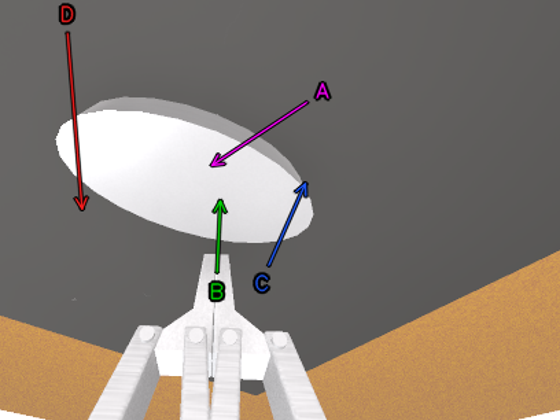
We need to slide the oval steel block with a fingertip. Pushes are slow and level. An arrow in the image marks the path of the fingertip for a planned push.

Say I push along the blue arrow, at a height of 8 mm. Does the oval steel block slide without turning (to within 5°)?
No.

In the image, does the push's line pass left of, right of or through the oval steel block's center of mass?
Right of it

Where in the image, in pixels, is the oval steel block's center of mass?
(196, 175)

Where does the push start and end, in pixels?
From (268, 265) to (305, 183)
